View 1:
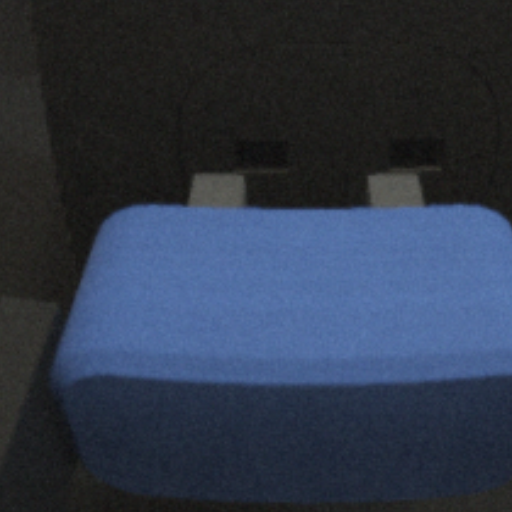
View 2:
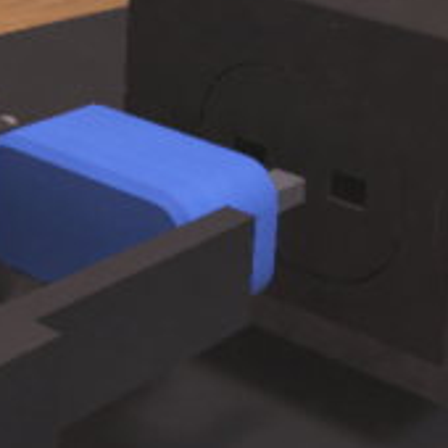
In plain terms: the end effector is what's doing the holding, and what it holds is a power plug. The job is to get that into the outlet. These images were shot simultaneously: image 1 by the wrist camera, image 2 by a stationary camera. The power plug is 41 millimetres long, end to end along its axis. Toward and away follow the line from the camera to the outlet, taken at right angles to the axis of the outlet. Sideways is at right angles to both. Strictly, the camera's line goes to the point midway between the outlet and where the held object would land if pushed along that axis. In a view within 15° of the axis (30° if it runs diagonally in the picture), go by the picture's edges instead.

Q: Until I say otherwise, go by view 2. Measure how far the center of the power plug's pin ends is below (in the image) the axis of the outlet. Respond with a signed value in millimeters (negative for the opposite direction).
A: -4.8
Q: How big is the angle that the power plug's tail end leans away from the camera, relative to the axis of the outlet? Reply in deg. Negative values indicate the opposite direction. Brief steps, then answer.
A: If it were straight, the power plug would be seen about 42° from end-on
It's seen about 42° from end-on
Its tail end leans 42 - 42 = 0°
Answer: 0
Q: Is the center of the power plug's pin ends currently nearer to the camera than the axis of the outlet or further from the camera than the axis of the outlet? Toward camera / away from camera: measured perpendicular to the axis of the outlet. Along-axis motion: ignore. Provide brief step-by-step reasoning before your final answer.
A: View 2: leading end at (241, 166), outlet at (295, 172)
View 1: leading end at (306, 185), outlet at (339, 157)
Let g be the gap along the axis, d the offset away from view 2's camera, and s the offset downward in view 2
s ≈ -4.8 mm
In view 2 it looks 8.4 mm out along the axis: 0.65 g + 0.76 d + 0.01 s = 8.4
In view 1 it looks -4.5 mm across the axis (right is positive): -0.86 d + 0.51 s = -4.5
Solving: g = 10.2 mm, d = 2.4 mm
Answer: further
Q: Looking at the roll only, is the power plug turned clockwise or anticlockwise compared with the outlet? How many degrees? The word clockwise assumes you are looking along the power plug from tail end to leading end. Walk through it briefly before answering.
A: Across its leading end, its midline runs from (240, 176) to (241, 155)
Matched to the outlet, that would run from (240, 176) to (241, 155)
So it's rolled about 0°
Answer: 0 degrees
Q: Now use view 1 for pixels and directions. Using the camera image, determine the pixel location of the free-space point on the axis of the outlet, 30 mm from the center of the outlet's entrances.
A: (349, 308)
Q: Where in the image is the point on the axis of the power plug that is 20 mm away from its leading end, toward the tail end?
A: (306, 293)
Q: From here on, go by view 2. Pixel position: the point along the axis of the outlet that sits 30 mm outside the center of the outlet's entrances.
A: (187, 220)
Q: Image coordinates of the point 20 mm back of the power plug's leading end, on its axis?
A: (166, 197)
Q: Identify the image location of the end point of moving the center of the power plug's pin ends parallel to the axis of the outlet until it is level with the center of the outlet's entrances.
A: (275, 151)
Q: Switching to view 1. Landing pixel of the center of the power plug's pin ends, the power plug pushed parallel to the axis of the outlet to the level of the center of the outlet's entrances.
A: (306, 142)
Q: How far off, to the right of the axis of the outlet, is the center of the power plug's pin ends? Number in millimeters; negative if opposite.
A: -4.6
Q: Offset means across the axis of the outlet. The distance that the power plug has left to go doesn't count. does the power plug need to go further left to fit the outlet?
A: no
